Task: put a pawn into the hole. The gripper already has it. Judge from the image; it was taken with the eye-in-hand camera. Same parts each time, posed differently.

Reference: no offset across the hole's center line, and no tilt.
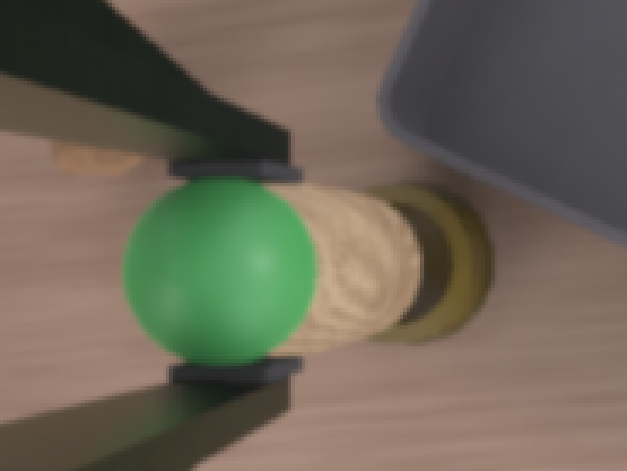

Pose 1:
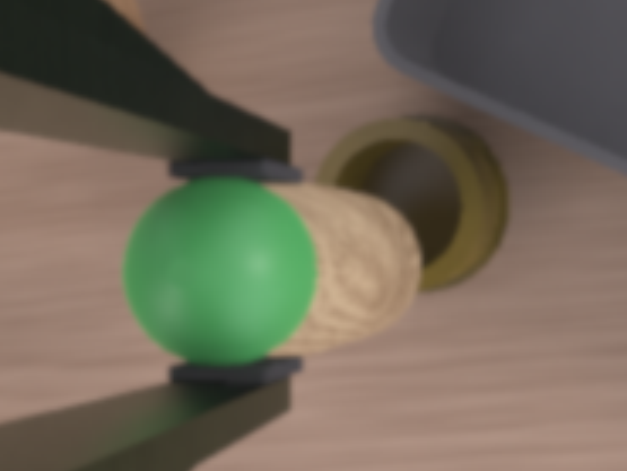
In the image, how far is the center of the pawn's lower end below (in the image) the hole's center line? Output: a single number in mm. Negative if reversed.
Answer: 9.4
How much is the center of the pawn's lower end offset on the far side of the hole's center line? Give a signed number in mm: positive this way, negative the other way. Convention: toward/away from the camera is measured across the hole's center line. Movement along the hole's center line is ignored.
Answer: 6.7
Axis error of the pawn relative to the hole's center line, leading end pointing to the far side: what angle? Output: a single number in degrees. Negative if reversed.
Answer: 3
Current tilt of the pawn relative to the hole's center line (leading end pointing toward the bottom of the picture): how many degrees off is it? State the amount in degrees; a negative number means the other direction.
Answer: 4
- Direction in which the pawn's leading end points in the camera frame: [0.15, 0.00, 0.99]

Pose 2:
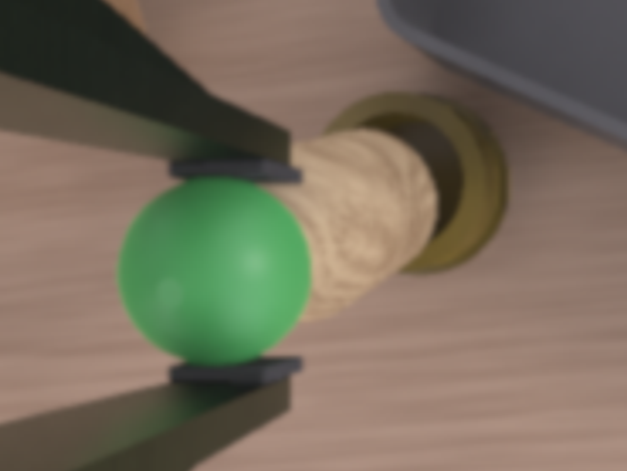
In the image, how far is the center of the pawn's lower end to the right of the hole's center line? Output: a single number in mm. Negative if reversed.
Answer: -2.9
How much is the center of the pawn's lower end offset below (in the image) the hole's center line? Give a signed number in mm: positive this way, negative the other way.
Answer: 4.1
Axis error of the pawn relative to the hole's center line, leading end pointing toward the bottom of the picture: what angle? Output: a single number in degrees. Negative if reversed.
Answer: -9
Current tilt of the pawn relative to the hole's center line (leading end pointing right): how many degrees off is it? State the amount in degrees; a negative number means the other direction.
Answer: 3
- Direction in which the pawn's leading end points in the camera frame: [0.21, -0.19, 0.96]
